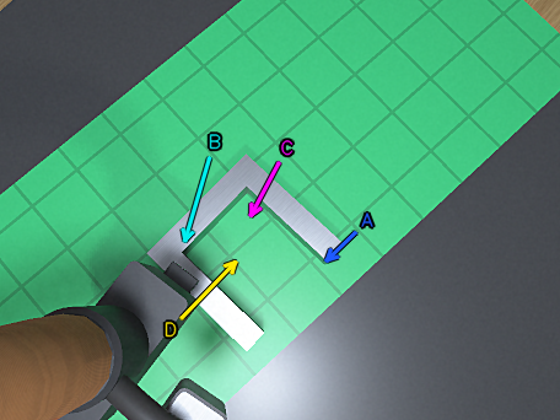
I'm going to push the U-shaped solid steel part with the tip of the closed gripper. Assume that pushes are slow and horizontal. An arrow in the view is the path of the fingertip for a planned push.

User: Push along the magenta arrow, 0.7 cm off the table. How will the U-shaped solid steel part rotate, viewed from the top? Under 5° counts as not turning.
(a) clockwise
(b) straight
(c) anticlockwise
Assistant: b
